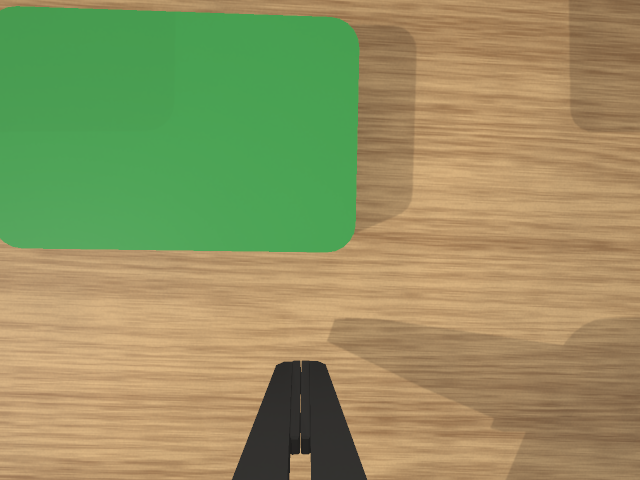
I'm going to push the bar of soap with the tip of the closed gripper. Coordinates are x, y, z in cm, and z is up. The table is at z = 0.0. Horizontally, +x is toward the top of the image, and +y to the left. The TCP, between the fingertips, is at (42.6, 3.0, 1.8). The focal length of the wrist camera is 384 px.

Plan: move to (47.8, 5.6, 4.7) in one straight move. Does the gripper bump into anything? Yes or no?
No

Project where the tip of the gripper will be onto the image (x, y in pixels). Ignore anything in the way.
(158, 162)

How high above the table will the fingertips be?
4.7 cm

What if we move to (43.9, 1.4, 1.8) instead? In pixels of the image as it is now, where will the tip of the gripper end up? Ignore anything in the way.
(357, 319)
